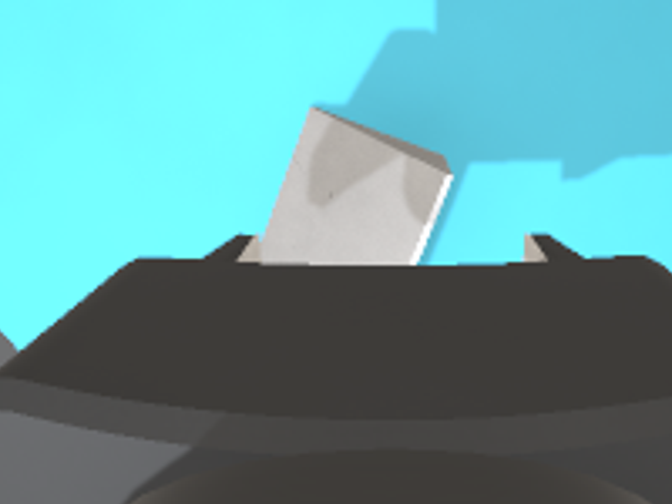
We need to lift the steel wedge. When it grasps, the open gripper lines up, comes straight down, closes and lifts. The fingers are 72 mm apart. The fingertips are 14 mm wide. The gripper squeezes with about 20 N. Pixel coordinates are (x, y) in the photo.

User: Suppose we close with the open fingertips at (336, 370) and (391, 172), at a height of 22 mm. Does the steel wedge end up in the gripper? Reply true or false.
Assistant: false
